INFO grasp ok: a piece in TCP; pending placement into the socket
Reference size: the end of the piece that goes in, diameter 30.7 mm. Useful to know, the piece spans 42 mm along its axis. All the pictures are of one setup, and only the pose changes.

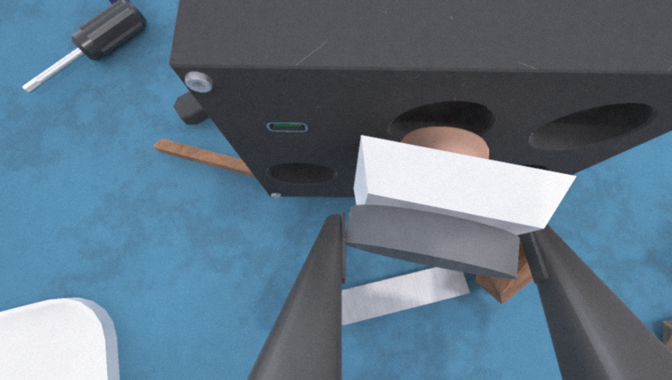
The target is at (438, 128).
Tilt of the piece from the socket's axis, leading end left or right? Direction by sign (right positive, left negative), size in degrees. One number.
+11
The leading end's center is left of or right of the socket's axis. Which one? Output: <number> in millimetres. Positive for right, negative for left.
+1.0
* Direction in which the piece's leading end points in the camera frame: [0.20, -0.95, 0.25]

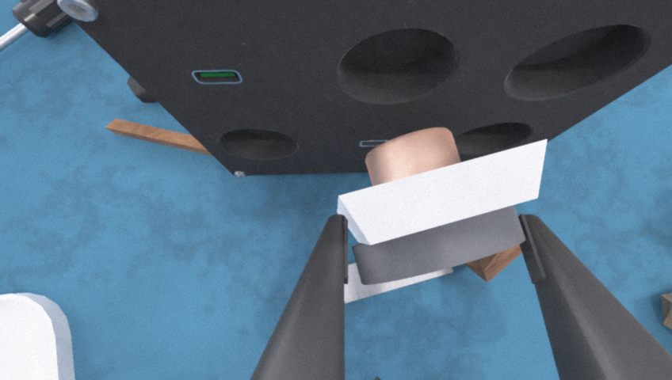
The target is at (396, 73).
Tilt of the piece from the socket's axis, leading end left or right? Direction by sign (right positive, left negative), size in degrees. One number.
-12
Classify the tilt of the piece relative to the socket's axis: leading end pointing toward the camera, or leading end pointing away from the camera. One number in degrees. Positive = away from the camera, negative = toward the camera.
-9
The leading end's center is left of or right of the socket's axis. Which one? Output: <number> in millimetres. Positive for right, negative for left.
+1.2
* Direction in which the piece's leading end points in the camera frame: [-0.27, -0.96, 0.13]

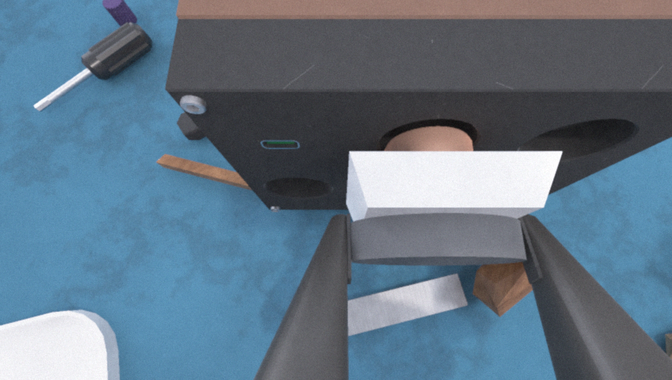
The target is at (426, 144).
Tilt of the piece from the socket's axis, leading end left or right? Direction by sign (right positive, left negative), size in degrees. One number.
0
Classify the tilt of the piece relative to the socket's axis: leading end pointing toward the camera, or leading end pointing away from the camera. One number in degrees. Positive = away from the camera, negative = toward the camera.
0
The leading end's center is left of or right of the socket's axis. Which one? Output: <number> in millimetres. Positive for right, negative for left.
0.0
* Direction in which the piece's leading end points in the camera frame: [0.00, -0.96, 0.30]

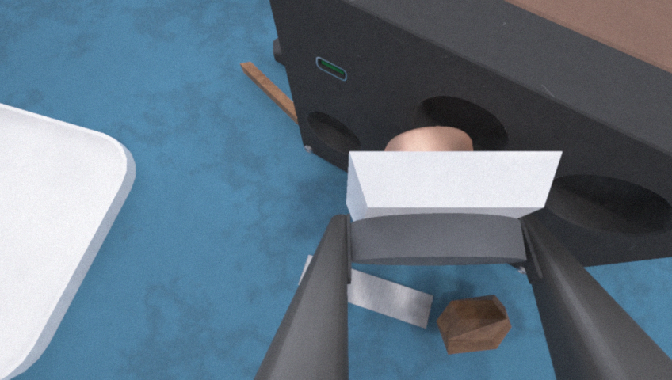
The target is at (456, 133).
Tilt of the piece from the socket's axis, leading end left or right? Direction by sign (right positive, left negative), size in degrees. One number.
-31
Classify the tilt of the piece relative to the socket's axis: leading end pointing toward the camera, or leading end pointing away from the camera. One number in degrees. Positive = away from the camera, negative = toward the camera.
-2
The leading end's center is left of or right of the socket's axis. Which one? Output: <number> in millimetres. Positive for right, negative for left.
-7.1
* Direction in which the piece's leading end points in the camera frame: [0.00, -0.96, 0.30]

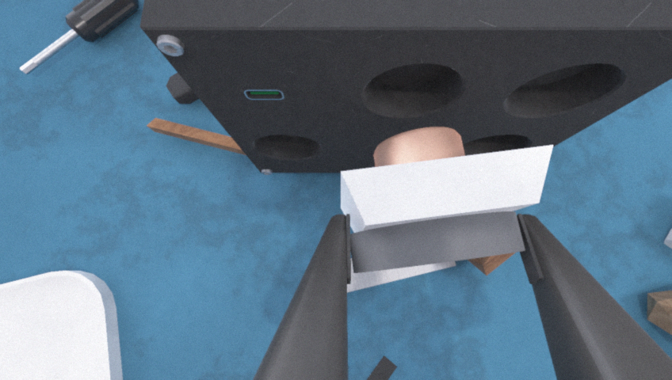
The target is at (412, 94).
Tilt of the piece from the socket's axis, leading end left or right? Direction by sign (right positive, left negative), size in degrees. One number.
-7
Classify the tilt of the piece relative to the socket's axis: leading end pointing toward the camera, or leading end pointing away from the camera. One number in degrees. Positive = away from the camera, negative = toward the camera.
-2
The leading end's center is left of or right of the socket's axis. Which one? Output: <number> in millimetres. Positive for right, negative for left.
+0.2
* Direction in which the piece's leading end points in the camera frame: [-0.13, -0.97, 0.22]
